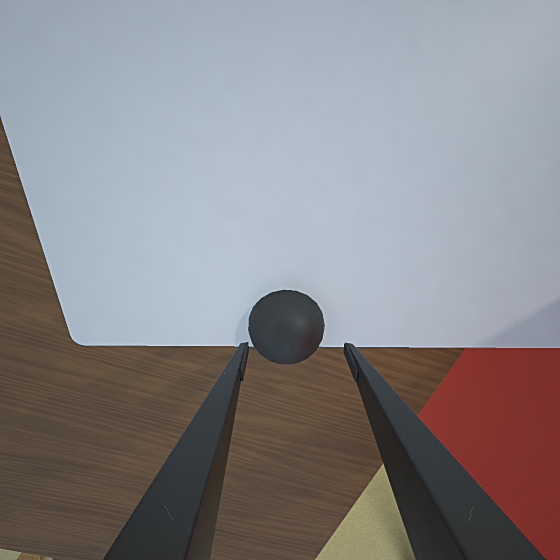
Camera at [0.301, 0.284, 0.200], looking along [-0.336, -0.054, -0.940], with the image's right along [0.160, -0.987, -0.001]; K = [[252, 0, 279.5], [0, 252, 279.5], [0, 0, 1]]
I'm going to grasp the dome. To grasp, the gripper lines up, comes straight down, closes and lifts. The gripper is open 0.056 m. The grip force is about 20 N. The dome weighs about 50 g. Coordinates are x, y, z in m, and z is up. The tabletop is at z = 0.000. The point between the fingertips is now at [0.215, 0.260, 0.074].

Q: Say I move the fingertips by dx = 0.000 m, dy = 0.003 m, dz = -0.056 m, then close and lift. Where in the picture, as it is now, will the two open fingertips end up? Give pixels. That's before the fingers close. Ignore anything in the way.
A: [253, 304] and [323, 304]

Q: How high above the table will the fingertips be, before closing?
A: 0.018 m

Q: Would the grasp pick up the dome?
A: No.

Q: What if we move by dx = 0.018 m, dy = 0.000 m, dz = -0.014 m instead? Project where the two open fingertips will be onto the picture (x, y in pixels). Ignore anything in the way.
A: [254, 308] and [345, 309]

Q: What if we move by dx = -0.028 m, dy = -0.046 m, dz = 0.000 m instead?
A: [315, 393] and [403, 394]

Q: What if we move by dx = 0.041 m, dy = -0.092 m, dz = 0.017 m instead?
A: [441, 322] and [555, 323]

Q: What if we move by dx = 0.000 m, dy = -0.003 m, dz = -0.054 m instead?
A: [260, 307] and [330, 307]

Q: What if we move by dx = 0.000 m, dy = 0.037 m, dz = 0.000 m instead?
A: [185, 337] and [281, 338]

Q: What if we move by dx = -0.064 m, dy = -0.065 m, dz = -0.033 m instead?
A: [324, 400] and [393, 400]

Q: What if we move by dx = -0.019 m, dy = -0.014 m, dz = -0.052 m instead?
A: [270, 330] and [339, 330]
